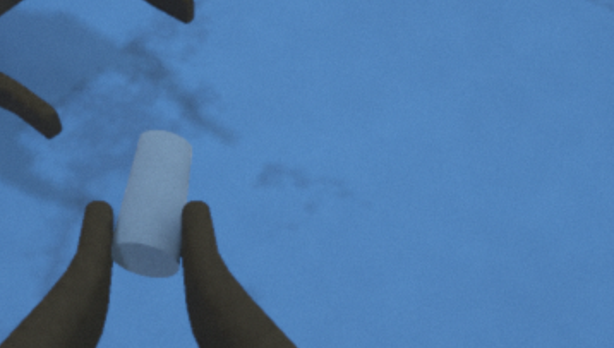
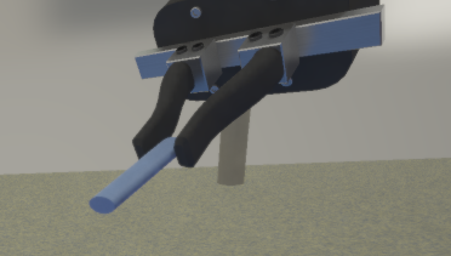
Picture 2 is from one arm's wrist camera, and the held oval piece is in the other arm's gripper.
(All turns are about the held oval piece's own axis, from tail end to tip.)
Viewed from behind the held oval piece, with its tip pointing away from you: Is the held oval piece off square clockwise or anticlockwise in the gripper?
Clockwise
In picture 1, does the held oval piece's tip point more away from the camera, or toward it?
Away
